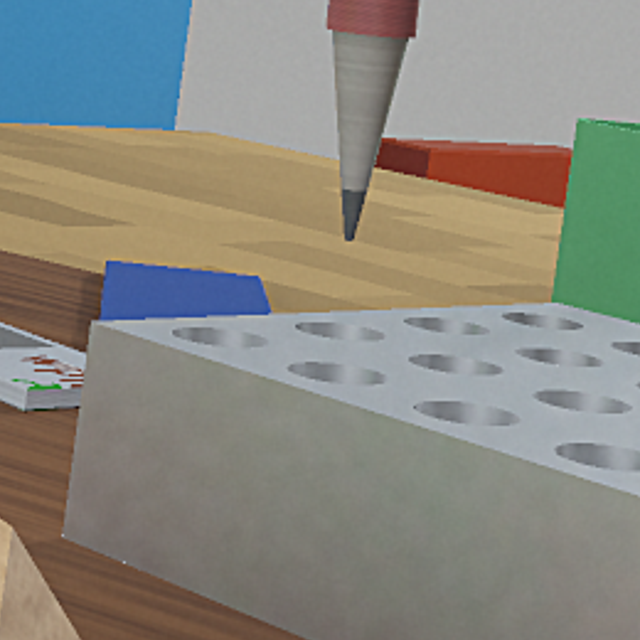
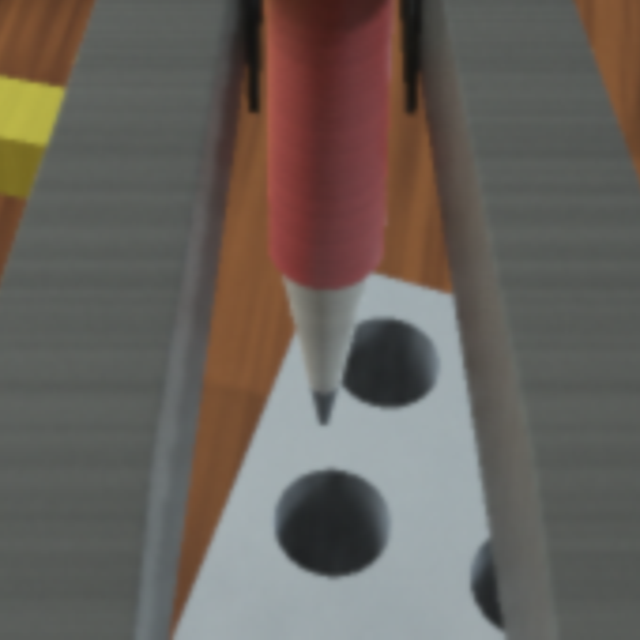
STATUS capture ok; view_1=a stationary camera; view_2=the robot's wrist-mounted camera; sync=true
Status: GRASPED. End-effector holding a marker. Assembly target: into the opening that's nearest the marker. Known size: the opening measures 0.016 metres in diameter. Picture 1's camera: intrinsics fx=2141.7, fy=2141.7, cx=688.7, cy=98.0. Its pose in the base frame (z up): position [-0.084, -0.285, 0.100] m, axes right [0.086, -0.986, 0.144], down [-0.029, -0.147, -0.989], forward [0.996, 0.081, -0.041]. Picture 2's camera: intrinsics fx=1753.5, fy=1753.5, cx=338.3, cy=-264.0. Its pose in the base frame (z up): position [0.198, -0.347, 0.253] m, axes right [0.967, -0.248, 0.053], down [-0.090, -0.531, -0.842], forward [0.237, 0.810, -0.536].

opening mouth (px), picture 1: [338, 373]
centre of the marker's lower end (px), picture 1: [348, 240]
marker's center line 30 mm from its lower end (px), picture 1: [369, 48]
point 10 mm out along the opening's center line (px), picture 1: [347, 310]
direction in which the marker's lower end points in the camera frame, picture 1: [-0.12, 0.99, 0.07]
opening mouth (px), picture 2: [332, 521]
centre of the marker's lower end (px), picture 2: [323, 420]
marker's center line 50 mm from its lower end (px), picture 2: [327, 136]
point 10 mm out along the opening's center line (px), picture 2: [336, 476]
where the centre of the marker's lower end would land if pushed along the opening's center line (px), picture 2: [316, 519]
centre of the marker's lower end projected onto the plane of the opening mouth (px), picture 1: [330, 374]
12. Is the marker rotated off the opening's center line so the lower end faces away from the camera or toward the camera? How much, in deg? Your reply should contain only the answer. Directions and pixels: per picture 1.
away, 2°
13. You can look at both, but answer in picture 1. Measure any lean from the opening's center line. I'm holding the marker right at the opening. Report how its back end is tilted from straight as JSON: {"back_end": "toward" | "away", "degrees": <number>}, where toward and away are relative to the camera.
{"back_end": "toward", "degrees": 2}
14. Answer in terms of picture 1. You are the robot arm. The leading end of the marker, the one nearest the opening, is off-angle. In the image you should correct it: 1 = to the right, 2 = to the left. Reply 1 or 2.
2
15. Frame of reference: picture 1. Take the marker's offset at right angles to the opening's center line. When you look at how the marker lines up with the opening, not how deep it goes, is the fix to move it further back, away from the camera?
Yes
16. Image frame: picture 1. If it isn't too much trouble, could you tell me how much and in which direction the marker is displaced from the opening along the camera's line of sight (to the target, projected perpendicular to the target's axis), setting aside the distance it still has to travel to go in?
2 mm toward the camera
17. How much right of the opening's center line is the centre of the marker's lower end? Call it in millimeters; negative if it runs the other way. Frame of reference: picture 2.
-2
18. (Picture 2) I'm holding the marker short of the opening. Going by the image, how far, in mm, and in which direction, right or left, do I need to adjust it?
2 mm, right
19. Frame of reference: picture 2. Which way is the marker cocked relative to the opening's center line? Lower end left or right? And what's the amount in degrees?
right, 2°
